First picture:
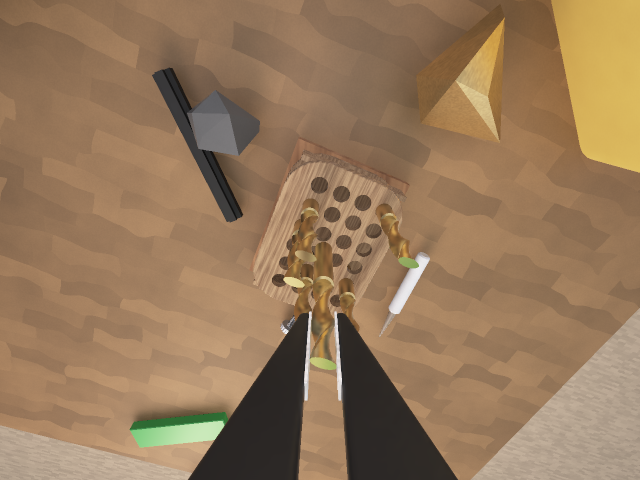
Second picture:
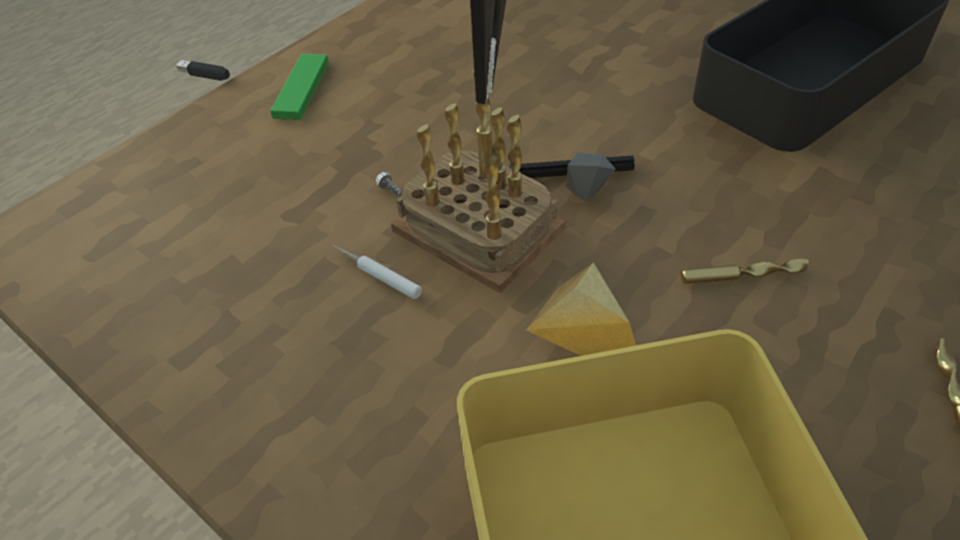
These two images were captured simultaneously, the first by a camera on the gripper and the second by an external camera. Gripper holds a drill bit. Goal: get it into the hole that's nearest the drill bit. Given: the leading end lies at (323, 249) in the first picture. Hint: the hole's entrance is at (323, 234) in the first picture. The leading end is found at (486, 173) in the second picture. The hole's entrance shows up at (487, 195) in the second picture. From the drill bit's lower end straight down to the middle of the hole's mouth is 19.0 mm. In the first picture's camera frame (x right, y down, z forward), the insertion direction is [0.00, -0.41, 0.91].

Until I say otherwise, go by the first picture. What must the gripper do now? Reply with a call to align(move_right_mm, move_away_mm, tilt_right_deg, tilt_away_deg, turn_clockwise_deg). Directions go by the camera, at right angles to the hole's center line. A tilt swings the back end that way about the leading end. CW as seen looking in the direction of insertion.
align(0.0, 0.1, 0, 0, 0)
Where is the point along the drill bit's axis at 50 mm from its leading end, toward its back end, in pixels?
(323, 307)
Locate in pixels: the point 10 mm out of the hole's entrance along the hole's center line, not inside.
(323, 241)
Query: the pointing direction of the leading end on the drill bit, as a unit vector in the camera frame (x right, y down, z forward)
[0.00, -0.41, 0.91]
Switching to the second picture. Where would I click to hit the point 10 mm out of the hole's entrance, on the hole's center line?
(487, 184)
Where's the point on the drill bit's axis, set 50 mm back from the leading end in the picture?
(483, 107)
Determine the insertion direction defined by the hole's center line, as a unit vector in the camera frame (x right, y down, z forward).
[0.05, 0.67, 0.74]
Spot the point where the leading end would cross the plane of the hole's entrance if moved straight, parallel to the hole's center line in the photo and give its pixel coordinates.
(487, 195)
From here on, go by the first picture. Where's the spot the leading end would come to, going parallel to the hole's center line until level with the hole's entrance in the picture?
(323, 234)
